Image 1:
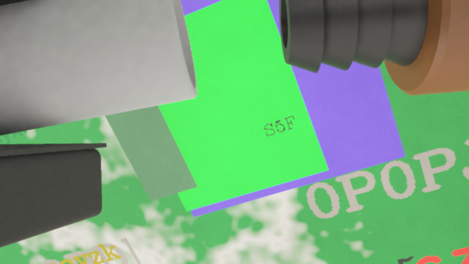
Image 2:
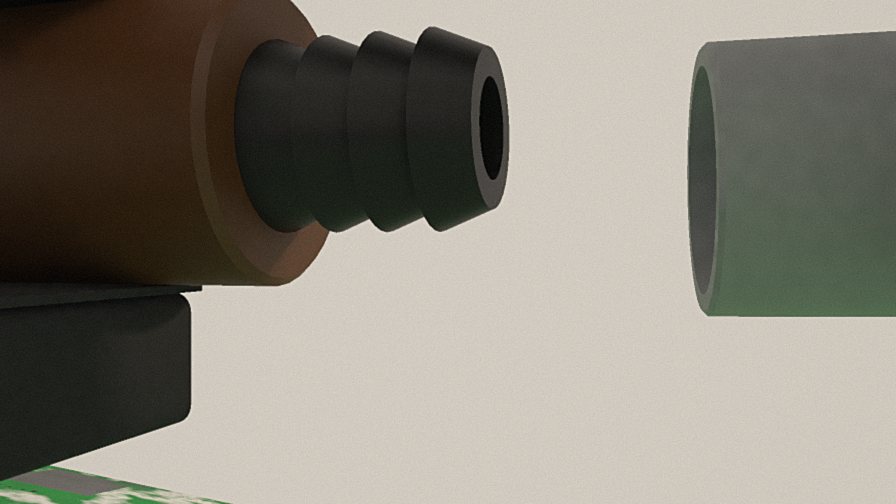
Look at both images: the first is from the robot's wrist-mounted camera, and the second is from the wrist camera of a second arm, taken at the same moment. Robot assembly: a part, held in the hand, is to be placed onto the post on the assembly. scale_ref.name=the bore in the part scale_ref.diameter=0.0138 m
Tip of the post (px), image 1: (284, 21)
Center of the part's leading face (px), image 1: (184, 37)
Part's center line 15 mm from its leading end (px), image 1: (74, 58)
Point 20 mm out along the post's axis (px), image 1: (124, 34)
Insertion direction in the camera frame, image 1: [1.00, -0.08, -0.01]
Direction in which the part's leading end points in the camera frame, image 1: [0.98, -0.19, -0.01]
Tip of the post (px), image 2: (492, 128)
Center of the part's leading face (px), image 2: (700, 181)
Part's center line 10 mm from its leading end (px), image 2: (878, 176)
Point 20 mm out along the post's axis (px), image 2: (829, 113)
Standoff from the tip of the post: 13 mm
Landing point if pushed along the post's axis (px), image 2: (494, 185)
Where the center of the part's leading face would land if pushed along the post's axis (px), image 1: (281, 29)
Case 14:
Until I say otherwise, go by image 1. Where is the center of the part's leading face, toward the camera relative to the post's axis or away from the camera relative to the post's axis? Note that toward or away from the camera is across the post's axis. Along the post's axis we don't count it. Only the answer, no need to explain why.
Away
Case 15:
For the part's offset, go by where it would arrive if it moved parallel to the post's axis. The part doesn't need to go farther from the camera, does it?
No, it doesn't.
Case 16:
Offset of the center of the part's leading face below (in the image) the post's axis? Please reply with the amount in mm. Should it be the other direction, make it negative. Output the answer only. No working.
1
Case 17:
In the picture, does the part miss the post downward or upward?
It misses downward in the picture.
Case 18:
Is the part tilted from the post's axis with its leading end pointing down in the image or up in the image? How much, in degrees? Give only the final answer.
6 degrees up
